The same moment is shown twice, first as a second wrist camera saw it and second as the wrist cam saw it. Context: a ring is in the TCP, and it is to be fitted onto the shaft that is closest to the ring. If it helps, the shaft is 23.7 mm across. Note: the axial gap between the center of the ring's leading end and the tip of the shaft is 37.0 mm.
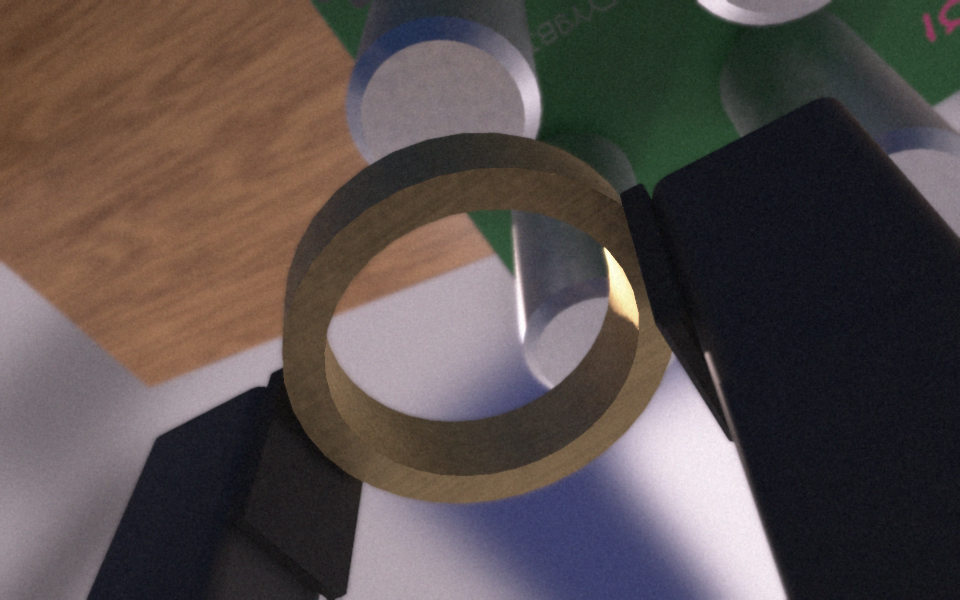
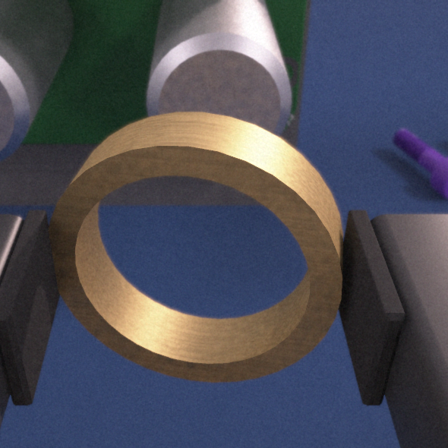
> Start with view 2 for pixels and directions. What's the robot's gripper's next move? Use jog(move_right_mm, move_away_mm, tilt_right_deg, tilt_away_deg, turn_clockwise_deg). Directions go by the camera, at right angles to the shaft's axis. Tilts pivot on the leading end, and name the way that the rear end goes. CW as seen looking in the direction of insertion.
jog(2.9, 1.4, 11, 0, 0)
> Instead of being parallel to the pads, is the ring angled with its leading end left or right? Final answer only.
right
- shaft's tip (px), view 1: (443, 120)
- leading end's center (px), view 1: (470, 305)
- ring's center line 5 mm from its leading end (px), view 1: (480, 337)
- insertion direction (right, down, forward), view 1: [-0.01, -0.60, 0.80]
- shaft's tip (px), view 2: (219, 109)
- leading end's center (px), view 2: (202, 237)
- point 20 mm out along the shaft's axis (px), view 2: (223, 171)
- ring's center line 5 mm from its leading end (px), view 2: (193, 264)
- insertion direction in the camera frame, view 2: [0.00, -0.57, 0.82]
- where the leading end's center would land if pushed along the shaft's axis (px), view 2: (201, 102)
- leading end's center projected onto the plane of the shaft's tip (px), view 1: (469, 117)
